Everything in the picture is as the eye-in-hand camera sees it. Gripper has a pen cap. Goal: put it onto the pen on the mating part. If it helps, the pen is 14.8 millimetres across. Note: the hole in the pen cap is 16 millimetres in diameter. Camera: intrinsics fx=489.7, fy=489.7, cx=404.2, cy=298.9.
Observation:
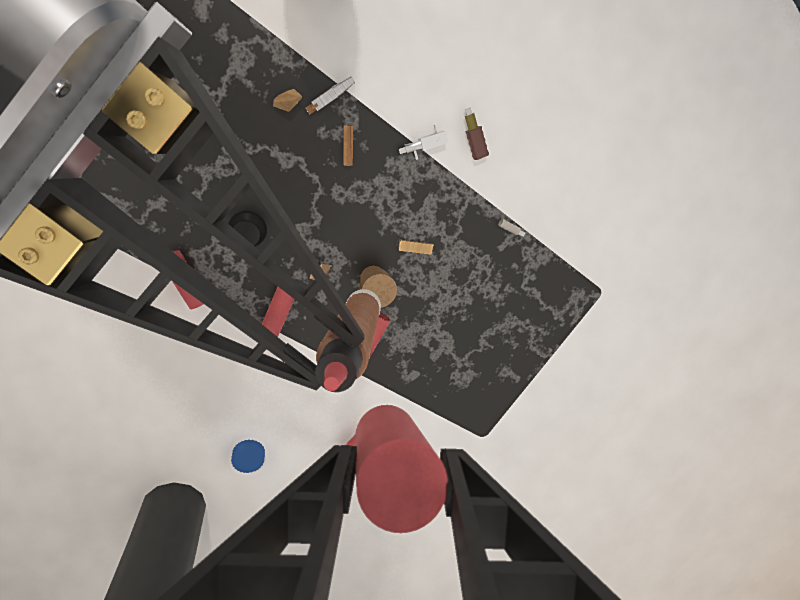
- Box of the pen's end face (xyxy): [324, 377, 338, 391]
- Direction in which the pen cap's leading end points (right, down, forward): [-0.10, 0.07, 0.99]
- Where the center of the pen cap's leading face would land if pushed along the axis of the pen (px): x=386, y=427
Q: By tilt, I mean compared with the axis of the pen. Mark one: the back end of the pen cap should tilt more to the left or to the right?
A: left
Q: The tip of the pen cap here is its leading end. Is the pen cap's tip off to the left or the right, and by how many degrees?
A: The left, 2°
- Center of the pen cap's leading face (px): x=386, y=435
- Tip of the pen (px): x=331, y=384
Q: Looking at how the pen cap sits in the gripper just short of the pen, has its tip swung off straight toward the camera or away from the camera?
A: Its tip has swung 15° away from the camera.
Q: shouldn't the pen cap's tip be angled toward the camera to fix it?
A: yes
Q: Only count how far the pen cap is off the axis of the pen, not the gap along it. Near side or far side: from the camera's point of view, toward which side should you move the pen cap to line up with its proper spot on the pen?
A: Near side
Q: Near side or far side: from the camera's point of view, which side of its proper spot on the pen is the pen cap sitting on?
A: Far side
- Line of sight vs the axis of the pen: 21°
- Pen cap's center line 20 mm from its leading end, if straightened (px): x=383, y=470
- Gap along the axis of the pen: 5.8 mm
